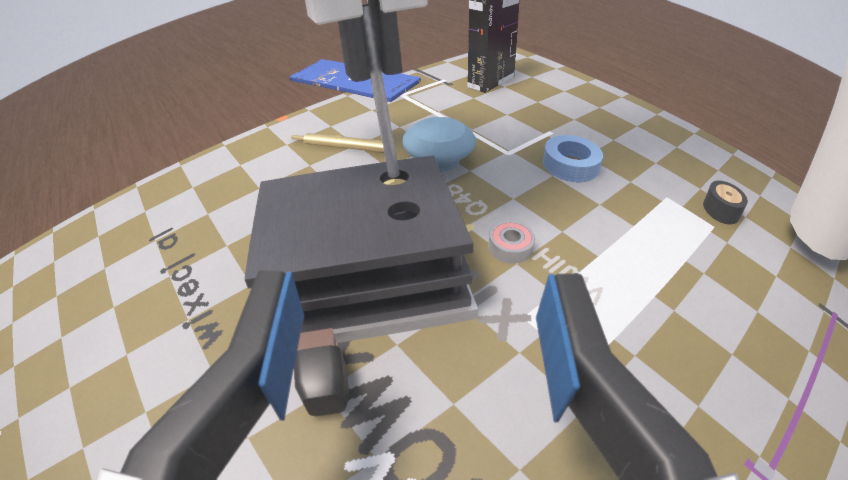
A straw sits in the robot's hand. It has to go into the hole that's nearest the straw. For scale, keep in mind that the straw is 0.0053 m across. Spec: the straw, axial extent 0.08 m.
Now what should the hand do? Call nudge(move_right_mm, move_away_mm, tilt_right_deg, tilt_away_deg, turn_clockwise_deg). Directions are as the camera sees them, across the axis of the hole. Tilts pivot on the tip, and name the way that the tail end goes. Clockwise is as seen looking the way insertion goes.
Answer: nudge(0.0, 0.1, 4, 1, 0)
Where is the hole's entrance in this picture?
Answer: [394, 177]
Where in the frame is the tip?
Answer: [394, 174]
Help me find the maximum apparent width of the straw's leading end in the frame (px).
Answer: 11 px
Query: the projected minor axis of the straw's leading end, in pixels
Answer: 6 px
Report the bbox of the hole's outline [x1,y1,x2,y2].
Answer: [379, 169, 408, 184]
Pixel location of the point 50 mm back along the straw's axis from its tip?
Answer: [376, 74]
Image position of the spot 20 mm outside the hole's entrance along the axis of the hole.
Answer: [390, 138]
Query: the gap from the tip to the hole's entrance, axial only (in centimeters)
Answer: 0.1 cm
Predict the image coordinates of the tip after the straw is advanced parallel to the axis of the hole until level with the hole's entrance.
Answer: [394, 177]
